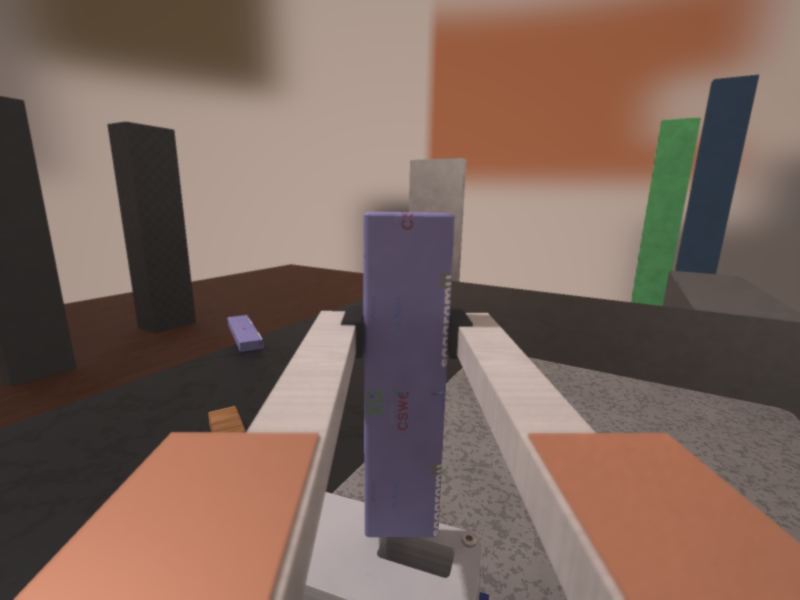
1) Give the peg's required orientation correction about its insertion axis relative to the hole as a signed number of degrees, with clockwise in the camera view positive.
20°

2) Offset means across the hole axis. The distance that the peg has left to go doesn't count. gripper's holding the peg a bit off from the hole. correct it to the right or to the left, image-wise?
to the right

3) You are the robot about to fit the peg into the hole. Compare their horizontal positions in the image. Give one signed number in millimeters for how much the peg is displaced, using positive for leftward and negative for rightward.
+5.8 mm

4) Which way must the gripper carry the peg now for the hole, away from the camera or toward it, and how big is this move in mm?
Toward the camera, 3.9 mm.

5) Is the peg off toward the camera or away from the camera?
away from the camera

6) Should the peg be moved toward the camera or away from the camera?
toward the camera
